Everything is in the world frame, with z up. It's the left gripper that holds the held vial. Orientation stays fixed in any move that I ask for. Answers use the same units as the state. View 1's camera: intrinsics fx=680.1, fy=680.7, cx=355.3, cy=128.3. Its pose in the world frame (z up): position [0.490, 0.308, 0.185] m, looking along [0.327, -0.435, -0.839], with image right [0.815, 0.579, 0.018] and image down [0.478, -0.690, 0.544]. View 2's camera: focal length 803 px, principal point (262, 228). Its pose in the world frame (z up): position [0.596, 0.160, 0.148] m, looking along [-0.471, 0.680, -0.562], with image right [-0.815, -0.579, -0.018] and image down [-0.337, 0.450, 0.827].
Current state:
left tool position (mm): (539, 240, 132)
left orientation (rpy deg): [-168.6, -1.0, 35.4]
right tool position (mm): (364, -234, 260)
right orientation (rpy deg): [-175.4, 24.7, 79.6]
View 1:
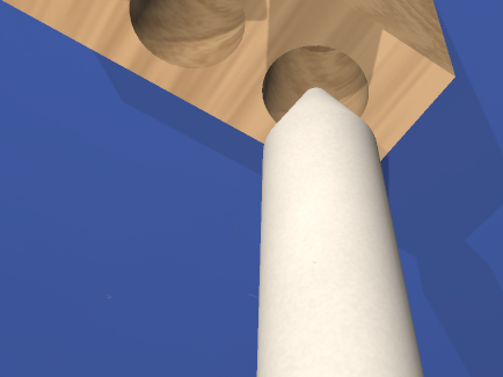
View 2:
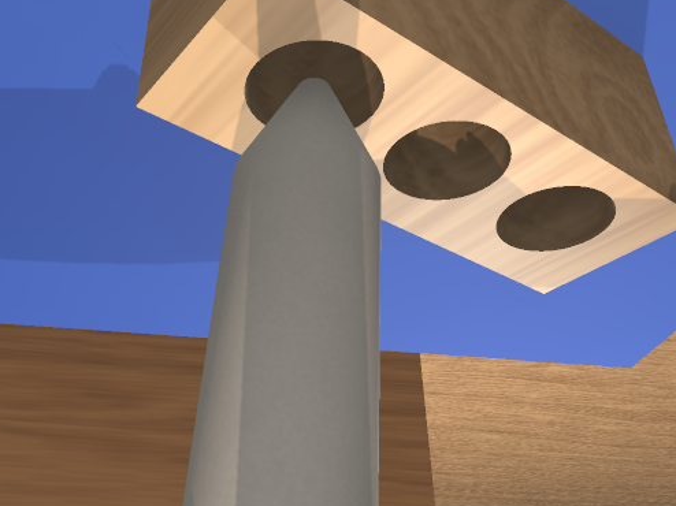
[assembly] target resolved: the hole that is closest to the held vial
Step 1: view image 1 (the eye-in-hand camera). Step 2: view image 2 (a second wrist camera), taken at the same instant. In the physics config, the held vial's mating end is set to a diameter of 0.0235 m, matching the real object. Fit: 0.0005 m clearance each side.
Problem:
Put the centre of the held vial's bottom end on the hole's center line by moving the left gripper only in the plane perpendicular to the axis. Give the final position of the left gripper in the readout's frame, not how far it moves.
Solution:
(538, 241, 132)

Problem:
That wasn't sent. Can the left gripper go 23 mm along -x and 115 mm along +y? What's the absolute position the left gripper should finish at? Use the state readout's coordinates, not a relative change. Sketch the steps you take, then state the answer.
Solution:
Now at (539, 240, 132)
Move by (-23, 115, 0)
x: 539 - 23 = 516
y: 240 + 115 = 355
z: 132 + 0 = 132
Final answer: (516, 355, 132)
